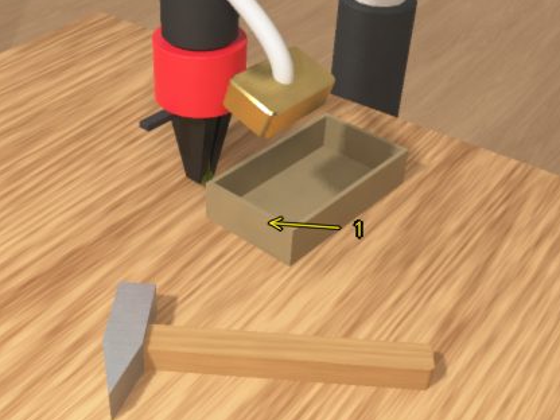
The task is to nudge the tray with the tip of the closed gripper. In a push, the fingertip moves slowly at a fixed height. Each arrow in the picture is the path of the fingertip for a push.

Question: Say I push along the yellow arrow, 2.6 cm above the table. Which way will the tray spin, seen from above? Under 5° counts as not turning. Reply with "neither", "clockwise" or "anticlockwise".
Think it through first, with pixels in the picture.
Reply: The push goes from [339, 227] to [270, 222].
In the picture, it goes mostly left.
The center of mass is at [308, 188]. Projected to the push's height, it's at [310, 173].
The push's line passes below the center of mass.
Pushing left, below the center of mass, turns it clockwise.
Answer: clockwise
